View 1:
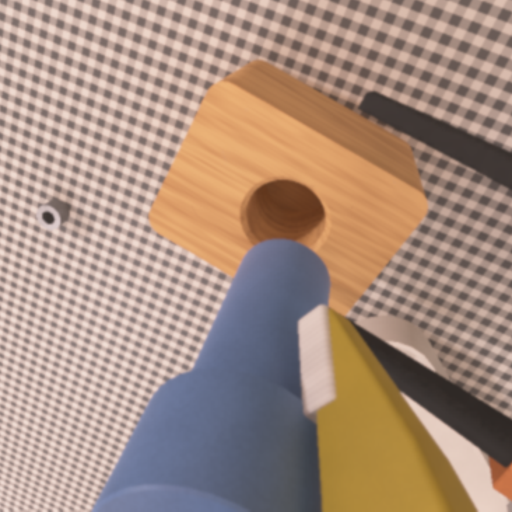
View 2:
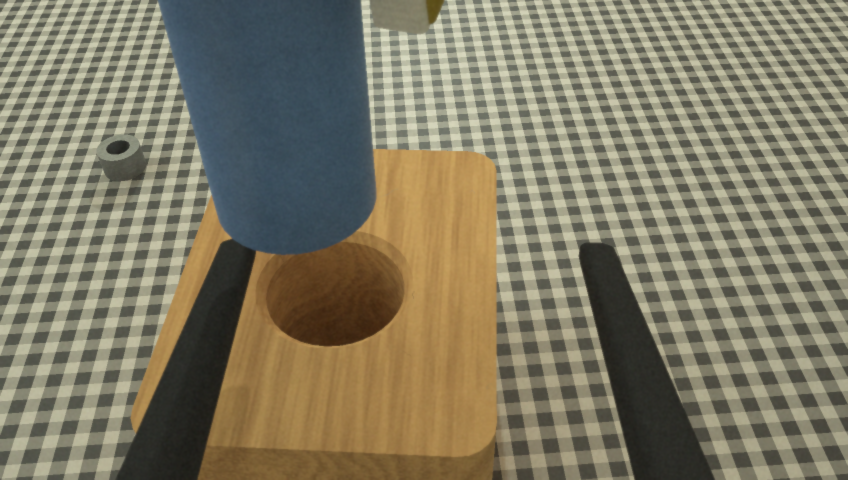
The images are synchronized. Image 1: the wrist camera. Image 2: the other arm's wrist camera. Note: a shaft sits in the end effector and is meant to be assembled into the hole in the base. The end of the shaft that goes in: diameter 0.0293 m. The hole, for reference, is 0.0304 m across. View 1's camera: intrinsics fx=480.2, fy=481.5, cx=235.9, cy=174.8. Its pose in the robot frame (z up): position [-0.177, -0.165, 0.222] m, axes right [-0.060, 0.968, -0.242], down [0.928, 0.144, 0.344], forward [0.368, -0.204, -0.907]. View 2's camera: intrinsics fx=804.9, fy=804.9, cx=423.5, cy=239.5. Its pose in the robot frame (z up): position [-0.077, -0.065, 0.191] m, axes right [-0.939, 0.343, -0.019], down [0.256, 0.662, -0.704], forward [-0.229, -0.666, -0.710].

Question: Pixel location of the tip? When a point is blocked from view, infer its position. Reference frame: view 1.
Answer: x=284, y=277

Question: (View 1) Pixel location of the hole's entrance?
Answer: x=284, y=219

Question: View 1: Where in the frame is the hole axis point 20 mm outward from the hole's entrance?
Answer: x=275, y=244

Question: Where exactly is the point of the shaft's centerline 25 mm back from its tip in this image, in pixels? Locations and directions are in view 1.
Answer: x=270, y=326

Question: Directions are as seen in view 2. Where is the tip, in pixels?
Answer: x=298, y=205

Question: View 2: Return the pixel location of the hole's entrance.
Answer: x=334, y=284

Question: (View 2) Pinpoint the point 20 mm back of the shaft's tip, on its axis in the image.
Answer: x=283, y=117

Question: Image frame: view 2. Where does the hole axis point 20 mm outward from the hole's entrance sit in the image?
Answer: x=324, y=218

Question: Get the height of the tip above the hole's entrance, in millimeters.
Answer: 30

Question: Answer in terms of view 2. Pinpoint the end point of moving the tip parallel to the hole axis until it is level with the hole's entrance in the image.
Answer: x=316, y=308

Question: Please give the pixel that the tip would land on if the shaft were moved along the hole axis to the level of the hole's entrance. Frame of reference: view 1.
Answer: x=296, y=234

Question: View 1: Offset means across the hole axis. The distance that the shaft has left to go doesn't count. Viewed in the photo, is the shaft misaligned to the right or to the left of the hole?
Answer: Right

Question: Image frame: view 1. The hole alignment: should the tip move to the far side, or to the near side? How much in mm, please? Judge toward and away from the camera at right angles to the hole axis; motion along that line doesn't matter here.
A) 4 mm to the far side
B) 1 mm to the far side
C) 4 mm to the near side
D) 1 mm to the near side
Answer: C

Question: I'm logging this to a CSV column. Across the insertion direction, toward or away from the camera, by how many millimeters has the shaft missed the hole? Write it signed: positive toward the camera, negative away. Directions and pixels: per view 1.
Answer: -4

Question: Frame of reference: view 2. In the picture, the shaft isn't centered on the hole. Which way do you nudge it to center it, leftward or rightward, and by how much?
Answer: Rightward, 5 mm

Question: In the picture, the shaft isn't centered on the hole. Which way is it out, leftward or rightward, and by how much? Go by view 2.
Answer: Leftward, 5 mm

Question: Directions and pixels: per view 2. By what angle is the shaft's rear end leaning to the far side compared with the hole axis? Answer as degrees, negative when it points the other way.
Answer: 0
